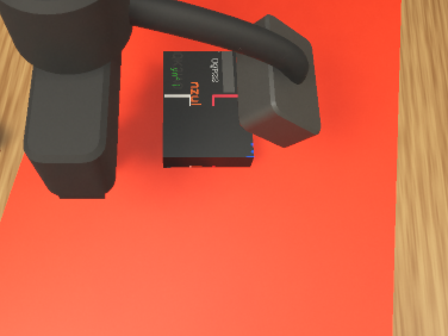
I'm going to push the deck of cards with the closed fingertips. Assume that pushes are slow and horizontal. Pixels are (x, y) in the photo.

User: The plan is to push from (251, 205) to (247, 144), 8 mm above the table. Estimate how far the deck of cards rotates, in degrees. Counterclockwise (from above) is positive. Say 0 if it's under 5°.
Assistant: 18
